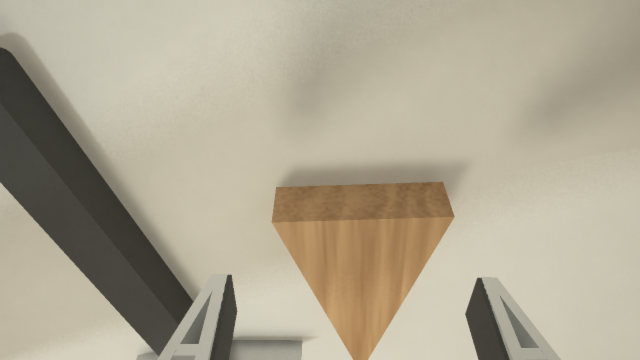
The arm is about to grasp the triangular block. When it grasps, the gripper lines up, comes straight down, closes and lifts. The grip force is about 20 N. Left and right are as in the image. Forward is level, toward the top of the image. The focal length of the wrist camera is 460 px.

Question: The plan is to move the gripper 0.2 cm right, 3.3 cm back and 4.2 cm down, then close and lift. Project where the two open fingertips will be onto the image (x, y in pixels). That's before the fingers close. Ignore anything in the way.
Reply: [266, 261] and [432, 263]

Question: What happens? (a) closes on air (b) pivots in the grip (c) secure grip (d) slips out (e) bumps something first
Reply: c

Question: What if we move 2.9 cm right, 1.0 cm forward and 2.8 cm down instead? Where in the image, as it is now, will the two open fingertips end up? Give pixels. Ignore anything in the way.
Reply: [338, 200] and [547, 203]

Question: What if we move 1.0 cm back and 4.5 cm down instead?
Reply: [256, 211] and [434, 213]
